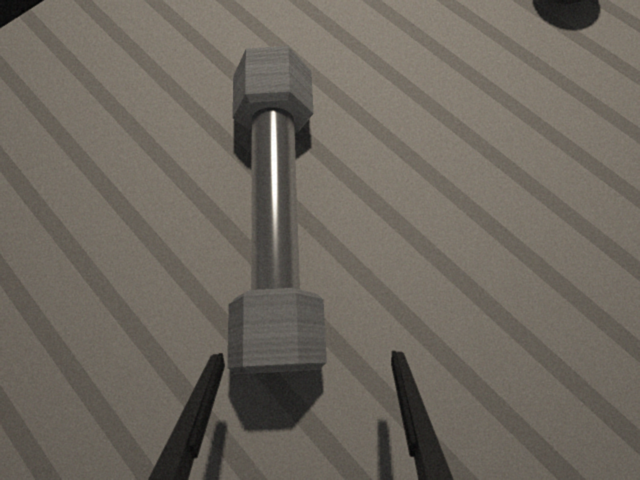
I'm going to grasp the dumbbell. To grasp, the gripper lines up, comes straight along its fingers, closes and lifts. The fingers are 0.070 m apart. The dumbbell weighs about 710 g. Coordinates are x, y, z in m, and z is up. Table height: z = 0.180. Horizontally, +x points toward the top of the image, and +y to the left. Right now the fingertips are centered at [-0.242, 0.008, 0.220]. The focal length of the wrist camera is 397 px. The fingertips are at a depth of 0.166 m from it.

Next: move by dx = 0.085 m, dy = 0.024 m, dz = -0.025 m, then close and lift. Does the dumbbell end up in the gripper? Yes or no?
Yes

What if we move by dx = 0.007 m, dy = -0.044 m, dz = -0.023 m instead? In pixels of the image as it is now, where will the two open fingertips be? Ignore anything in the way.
[329, 345] and [477, 343]

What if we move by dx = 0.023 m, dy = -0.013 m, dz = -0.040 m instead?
[271, 314] and [402, 312]
